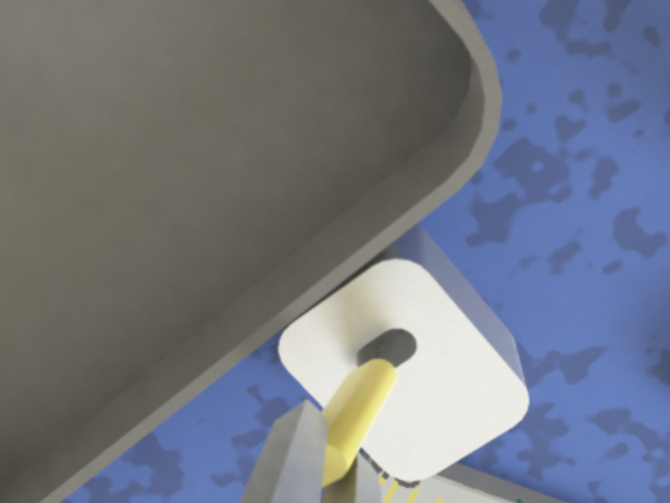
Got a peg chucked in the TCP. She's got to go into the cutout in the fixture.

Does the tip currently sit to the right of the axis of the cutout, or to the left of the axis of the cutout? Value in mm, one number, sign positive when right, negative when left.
-2.8

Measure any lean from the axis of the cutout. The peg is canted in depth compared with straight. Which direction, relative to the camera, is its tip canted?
Away from the camera

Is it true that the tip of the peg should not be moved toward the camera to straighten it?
No

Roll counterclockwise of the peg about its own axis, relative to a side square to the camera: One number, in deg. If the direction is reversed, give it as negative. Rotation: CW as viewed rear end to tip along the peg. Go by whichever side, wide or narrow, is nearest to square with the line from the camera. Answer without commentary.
-24.8

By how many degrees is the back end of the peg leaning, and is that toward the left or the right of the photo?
16.2°, toward the left.

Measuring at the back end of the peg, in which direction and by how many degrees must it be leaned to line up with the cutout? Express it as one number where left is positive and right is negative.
-16.2°
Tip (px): (369, 380)
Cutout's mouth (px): (386, 352)
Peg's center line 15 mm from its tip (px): (341, 426)
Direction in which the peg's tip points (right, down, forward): [0.31, -0.30, 0.90]
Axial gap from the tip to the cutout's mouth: 5.6 mm
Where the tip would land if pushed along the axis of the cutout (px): (370, 362)
